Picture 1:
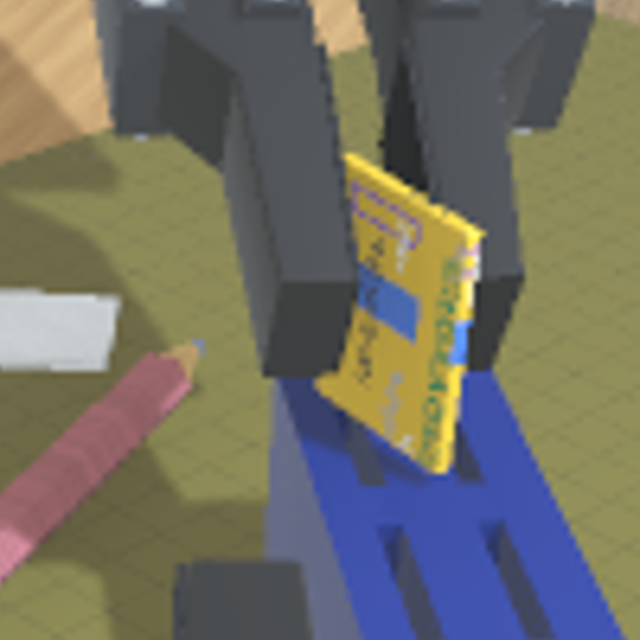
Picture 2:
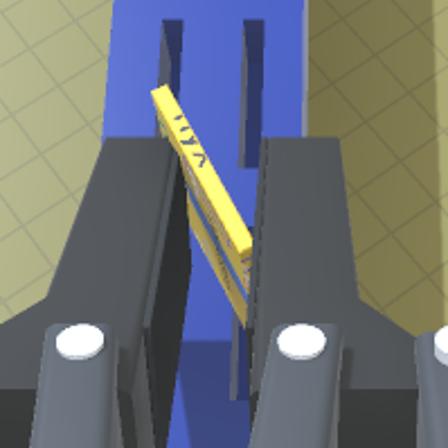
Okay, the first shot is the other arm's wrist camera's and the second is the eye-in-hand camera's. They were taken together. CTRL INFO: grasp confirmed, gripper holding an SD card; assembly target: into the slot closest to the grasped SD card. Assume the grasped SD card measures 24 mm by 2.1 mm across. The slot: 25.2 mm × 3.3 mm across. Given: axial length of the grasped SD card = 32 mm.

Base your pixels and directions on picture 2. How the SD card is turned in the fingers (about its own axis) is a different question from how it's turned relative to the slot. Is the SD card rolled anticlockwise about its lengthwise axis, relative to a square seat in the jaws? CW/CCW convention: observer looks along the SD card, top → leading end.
Yes
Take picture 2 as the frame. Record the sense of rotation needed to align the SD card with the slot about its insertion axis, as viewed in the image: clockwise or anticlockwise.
clockwise
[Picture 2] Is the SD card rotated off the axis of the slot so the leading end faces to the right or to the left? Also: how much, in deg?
1.0° right
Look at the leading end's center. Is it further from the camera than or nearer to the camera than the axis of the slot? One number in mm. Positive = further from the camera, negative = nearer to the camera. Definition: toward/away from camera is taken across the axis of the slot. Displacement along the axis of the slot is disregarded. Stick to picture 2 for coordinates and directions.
3.7
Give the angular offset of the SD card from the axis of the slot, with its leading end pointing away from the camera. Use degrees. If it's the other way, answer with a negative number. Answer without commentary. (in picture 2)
-1.9
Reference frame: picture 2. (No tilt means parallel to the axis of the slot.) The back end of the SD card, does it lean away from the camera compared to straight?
Yes
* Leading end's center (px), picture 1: [380, 430]
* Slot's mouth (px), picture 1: [356, 435]
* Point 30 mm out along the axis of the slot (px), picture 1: [372, 213]
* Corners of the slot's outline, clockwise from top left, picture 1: [326, 388], [351, 387], [387, 485], [361, 486]
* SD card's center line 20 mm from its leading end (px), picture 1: [397, 284]
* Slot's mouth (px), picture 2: [244, 310]
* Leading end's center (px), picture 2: [227, 280]
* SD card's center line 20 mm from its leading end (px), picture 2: [212, 213]
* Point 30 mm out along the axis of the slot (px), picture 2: [229, 216]
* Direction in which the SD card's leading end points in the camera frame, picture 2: [0.02, 0.47, 0.88]
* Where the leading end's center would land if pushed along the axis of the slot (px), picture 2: [228, 287]
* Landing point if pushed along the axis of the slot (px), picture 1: [378, 447]
